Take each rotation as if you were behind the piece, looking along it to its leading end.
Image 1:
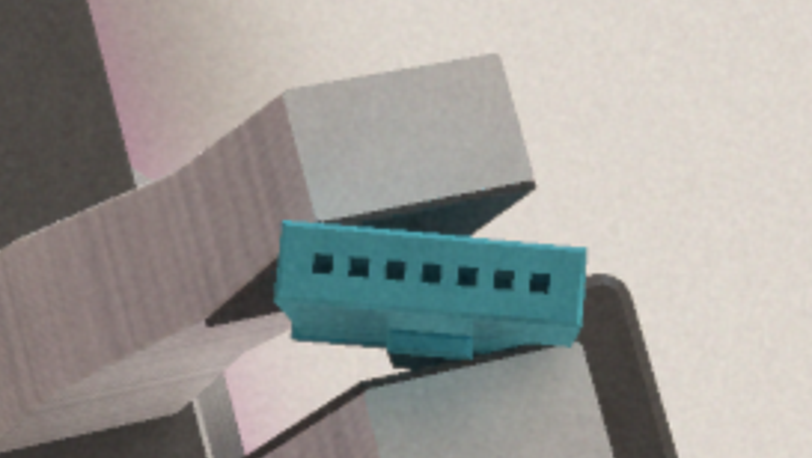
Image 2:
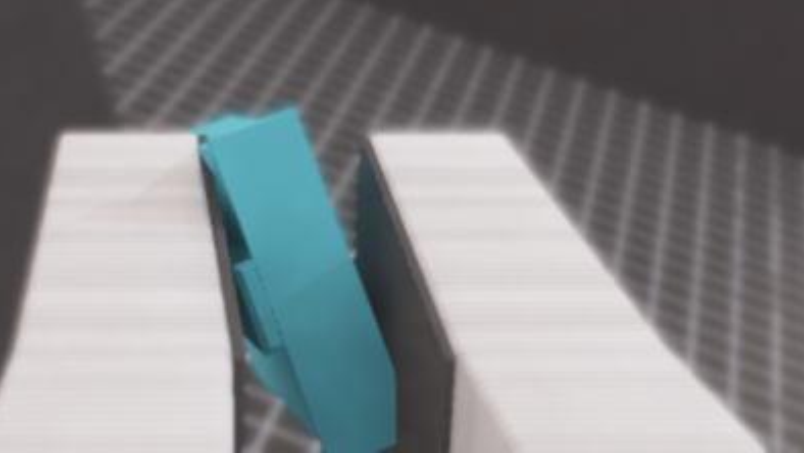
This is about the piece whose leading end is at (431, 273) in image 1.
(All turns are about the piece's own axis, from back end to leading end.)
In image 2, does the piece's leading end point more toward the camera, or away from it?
away

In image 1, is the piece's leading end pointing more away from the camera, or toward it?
toward

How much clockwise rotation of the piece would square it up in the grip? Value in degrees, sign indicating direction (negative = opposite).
20.5
